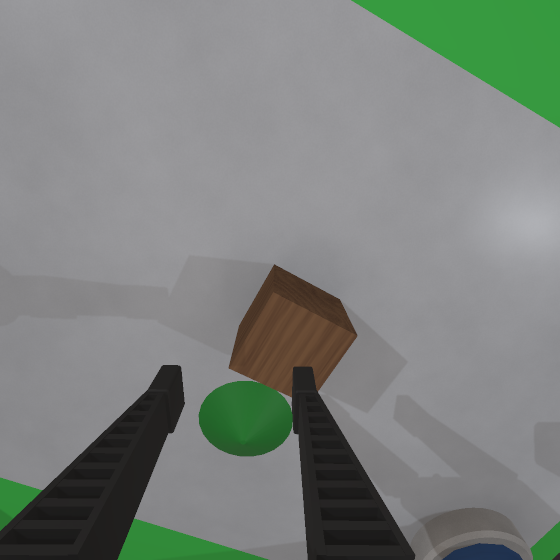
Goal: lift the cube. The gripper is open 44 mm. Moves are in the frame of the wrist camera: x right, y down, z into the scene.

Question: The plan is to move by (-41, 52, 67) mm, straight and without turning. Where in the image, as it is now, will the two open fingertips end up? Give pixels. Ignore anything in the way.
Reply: (150, 434) and (221, 435)

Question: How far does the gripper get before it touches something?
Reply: All the way

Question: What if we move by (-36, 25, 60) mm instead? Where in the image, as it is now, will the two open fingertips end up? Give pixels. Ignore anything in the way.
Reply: (152, 395) and (227, 395)

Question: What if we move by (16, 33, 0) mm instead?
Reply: (223, 467) and (331, 467)

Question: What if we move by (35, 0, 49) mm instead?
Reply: (272, 356) and (350, 356)

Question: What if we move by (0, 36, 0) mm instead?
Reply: (183, 473) and (292, 473)
